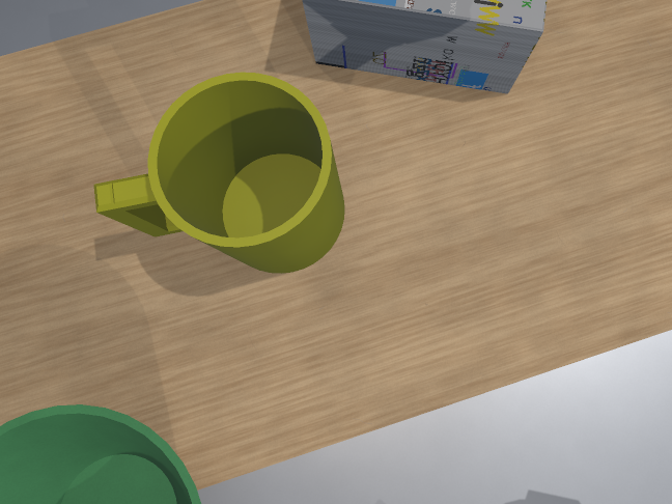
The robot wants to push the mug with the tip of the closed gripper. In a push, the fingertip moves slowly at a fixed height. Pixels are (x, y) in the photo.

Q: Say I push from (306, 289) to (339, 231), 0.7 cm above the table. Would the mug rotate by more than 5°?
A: Yes
